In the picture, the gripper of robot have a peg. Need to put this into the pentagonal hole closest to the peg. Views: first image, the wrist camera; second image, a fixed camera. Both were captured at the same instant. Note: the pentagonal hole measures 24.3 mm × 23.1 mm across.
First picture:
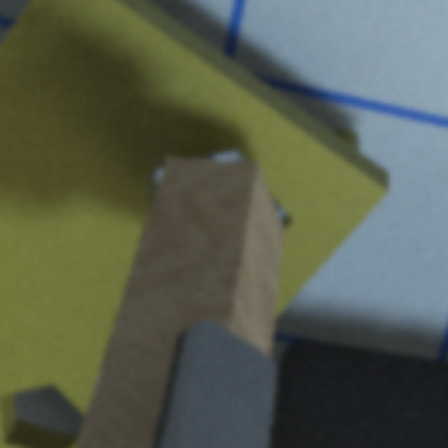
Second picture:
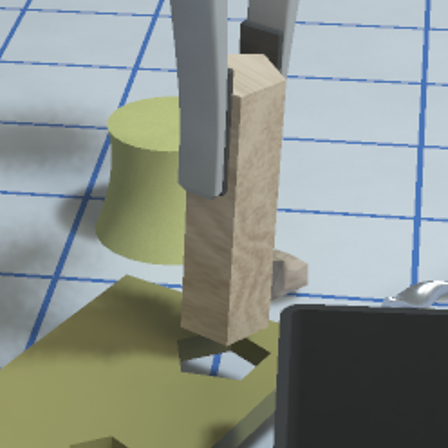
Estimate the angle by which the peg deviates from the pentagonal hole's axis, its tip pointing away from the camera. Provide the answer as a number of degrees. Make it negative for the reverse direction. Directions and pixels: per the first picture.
-4.6

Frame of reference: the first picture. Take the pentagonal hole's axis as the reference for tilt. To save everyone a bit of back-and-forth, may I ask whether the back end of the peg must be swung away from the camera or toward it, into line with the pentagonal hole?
Toward

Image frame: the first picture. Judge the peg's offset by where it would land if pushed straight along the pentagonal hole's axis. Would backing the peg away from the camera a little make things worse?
No

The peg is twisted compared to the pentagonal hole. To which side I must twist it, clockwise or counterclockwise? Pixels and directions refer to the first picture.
Counterclockwise
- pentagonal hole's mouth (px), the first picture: [213, 217]
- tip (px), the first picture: [213, 210]
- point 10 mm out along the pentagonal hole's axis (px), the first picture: [203, 250]
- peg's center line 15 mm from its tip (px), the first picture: [200, 271]
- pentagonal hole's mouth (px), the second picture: [220, 354]
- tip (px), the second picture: [223, 318]
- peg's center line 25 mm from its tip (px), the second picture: [228, 235]
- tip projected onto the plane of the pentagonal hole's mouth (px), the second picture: [223, 343]
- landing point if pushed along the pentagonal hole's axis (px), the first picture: [220, 188]

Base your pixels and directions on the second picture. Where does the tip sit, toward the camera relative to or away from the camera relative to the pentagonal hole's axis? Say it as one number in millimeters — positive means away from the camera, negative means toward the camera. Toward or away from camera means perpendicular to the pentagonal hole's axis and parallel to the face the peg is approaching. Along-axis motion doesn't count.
6

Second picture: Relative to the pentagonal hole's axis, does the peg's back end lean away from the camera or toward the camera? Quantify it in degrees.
5.0° toward

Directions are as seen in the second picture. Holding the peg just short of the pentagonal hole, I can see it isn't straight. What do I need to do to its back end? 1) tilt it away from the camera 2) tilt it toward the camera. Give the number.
1
